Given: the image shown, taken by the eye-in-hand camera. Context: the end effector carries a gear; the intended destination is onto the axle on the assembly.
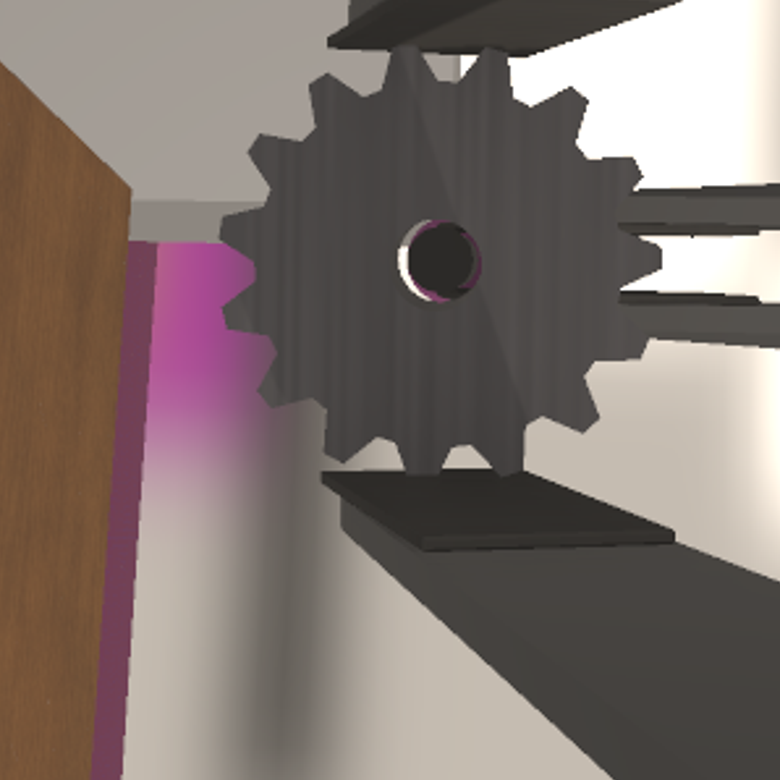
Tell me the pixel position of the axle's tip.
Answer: (440, 259)

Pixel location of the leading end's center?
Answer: (440, 259)

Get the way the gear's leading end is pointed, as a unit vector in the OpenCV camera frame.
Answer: [0.12, -0.04, 0.99]

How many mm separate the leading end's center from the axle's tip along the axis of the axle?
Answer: Hard to tell when looking along the axis: about 2 to 18 mm. A look from the side would settle it.

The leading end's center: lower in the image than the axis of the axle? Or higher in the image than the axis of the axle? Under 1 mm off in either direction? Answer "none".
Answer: none
